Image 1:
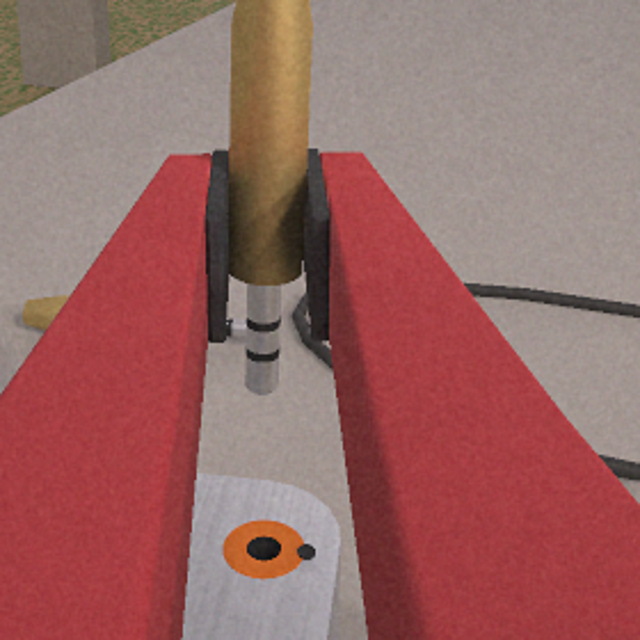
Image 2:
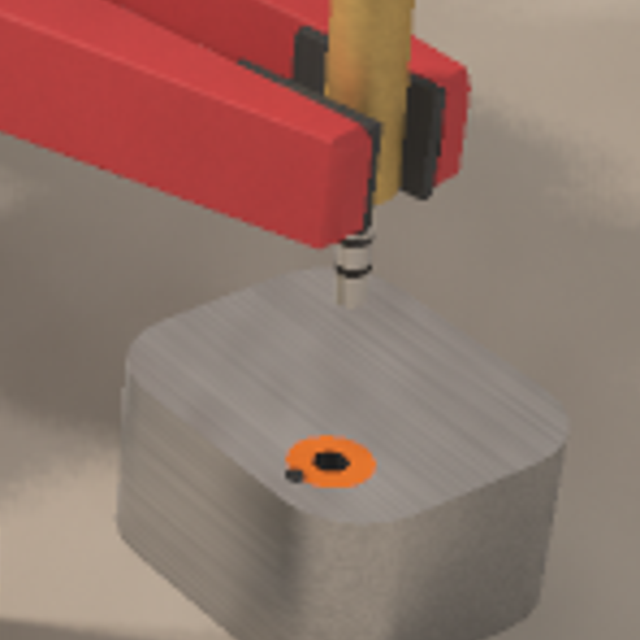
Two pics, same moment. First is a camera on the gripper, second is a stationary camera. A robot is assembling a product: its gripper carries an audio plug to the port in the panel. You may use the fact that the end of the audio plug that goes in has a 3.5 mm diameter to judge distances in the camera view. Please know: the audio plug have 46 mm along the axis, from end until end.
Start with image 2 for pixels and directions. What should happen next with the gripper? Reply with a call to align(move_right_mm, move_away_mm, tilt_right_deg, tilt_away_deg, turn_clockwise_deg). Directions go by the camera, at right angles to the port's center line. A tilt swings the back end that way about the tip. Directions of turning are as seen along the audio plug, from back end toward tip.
align(0.0, -0.1, 2, 1, 0)
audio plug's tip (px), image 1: [261, 388]
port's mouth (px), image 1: [263, 548]
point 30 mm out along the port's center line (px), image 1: [260, 303]
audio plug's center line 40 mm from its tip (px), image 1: [272, 17]
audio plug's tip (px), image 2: [350, 302]
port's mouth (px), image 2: [330, 462]
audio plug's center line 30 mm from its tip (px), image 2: [369, 43]
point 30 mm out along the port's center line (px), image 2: [359, 219]
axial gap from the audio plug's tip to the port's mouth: 2.01 cm
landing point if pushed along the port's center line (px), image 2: [331, 461]
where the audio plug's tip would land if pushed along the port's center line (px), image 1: [263, 548]
